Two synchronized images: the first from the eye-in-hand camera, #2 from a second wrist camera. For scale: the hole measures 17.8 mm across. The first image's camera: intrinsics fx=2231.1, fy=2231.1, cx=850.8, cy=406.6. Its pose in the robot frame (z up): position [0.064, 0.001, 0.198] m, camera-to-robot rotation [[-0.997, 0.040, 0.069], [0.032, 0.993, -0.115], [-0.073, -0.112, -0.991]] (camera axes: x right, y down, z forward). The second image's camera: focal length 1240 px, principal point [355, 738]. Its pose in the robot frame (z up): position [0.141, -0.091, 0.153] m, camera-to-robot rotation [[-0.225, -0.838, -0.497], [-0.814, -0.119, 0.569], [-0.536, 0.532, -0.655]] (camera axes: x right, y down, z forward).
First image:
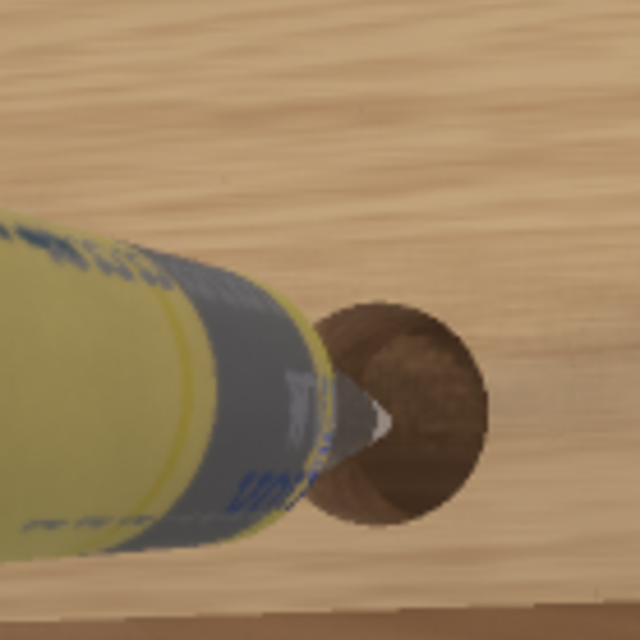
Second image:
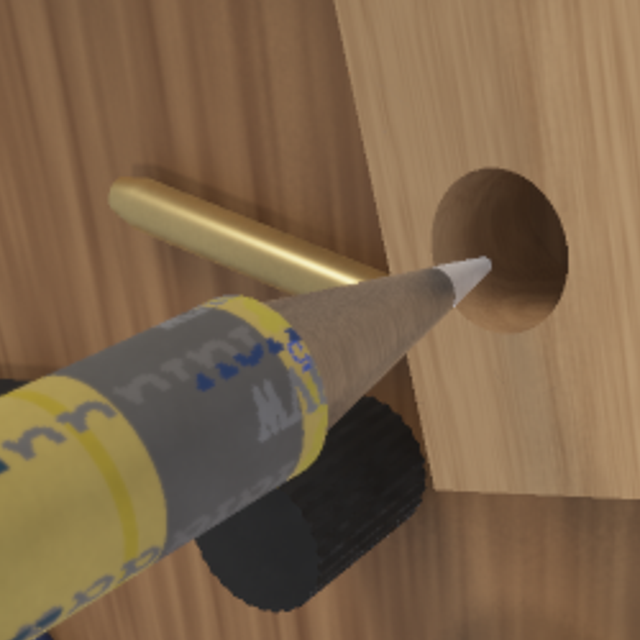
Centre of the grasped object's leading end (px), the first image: [381, 423]
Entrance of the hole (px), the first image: [378, 414]
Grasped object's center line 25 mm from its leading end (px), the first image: [276, 413]
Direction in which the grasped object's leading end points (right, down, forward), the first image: [0.07, 0.03, 1.00]
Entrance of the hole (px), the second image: [497, 253]
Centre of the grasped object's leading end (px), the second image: [484, 265]
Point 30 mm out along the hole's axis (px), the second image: [332, 342]
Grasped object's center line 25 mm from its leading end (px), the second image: [348, 338]
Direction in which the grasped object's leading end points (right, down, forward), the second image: [0.60, -0.52, 0.61]
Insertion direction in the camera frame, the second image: [0.60, -0.52, 0.61]
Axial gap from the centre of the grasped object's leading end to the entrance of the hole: 1.7 mm
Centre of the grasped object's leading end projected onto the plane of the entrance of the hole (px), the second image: [492, 260]
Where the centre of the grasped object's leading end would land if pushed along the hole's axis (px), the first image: [387, 423]
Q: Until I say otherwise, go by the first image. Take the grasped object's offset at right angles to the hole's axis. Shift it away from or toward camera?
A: Away
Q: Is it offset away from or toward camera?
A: Toward
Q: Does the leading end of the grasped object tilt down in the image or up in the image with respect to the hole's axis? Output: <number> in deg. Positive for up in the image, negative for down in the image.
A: 0
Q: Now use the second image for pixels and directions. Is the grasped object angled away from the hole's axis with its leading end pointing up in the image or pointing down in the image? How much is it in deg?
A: 0 deg
